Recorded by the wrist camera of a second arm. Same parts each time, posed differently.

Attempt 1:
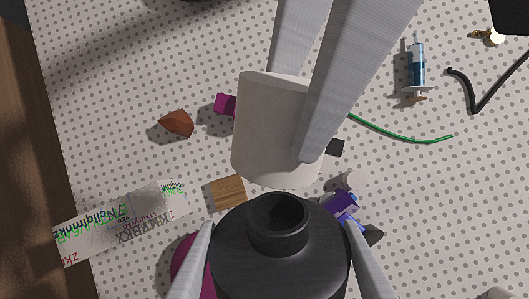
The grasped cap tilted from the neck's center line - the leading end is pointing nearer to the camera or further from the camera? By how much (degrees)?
3 degrees nearer

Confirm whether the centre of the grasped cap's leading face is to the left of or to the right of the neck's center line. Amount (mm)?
1 mm left

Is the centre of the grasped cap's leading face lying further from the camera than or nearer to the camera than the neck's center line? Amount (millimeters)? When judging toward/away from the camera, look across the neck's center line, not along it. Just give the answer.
2 mm further

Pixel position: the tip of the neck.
[277, 210]

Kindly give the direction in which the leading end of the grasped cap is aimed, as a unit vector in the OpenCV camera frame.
[-0.15, 0.90, 0.42]

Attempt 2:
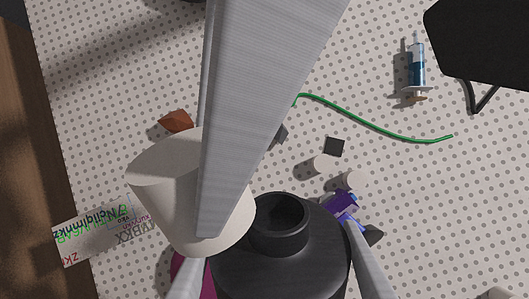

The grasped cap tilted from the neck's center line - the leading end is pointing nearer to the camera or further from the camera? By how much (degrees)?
1 degree further

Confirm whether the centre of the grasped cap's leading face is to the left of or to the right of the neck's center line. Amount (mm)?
21 mm left

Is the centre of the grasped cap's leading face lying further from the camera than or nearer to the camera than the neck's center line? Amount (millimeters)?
3 mm nearer

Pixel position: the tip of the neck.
[277, 210]

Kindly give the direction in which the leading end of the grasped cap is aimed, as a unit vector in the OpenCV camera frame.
[0.26, 0.83, 0.49]

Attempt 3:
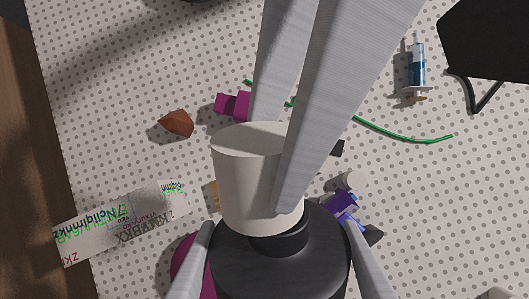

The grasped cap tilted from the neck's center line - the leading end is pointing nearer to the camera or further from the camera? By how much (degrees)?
3 degrees nearer

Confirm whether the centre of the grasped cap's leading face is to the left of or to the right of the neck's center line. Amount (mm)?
5 mm left

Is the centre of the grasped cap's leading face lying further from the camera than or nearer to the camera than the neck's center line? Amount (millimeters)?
0 mm

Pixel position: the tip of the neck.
[277, 210]

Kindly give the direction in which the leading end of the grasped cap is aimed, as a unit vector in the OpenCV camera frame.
[0.05, 0.90, 0.42]

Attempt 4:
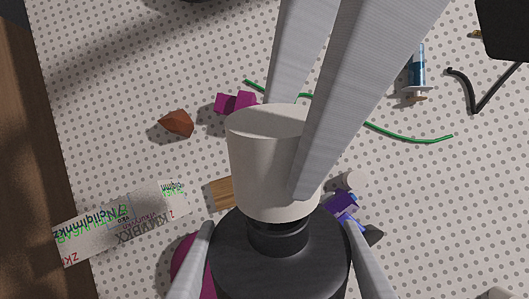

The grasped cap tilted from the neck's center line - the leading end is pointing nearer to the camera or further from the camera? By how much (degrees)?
0 degrees

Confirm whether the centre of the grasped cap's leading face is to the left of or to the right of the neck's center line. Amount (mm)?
0 mm

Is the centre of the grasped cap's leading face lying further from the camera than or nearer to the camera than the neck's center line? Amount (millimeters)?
0 mm

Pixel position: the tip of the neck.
[277, 210]

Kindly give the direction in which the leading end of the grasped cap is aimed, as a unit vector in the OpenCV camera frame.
[0.05, 0.88, 0.46]

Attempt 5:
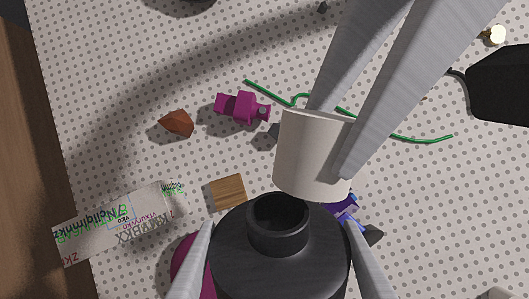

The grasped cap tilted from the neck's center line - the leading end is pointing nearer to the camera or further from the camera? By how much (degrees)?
13 degrees nearer

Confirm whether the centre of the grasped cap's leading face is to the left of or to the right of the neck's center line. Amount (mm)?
11 mm right

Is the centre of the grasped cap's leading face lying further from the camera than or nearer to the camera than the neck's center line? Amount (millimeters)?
10 mm further

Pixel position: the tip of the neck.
[277, 210]

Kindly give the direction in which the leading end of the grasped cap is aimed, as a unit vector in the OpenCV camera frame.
[-0.14, 0.95, 0.26]

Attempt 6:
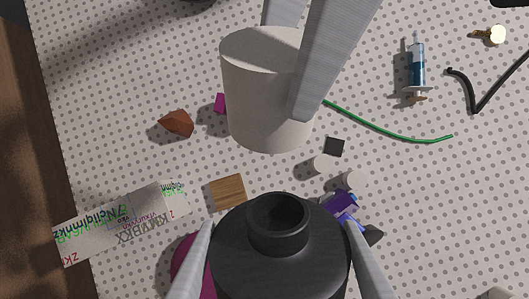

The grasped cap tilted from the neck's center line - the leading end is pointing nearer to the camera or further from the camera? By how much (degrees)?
19 degrees further

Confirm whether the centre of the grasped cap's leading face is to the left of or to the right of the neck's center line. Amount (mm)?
1 mm left

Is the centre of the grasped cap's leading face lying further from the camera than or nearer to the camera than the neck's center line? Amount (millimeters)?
12 mm further

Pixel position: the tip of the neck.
[277, 210]

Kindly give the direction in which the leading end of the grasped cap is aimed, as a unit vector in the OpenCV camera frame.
[-0.02, 0.68, 0.73]

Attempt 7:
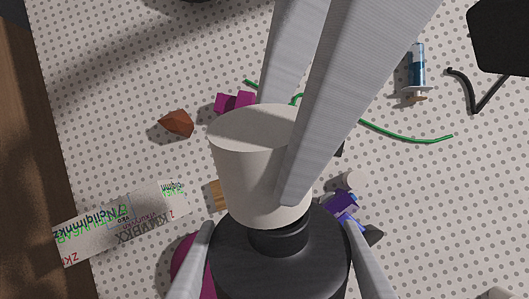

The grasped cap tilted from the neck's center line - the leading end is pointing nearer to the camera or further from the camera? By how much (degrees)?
5 degrees further

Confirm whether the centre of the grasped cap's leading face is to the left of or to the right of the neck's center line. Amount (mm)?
3 mm left

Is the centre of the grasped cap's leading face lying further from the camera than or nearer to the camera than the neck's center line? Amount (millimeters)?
1 mm nearer

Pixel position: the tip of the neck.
[277, 210]

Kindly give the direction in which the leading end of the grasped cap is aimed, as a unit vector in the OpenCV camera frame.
[0.11, 0.84, 0.53]

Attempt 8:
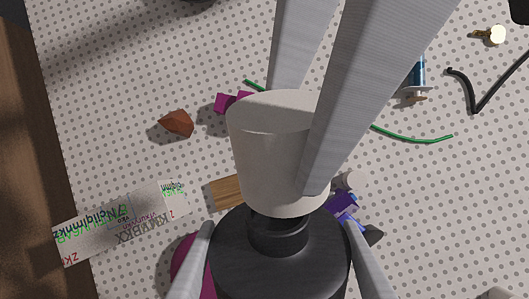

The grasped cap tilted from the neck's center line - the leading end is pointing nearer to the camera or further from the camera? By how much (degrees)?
5 degrees further

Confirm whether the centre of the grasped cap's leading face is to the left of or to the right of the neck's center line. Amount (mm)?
3 mm right

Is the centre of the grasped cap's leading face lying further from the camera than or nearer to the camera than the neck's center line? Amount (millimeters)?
1 mm nearer

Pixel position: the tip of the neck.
[277, 210]

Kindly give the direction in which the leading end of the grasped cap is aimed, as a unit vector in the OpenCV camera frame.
[0.10, 0.84, 0.54]
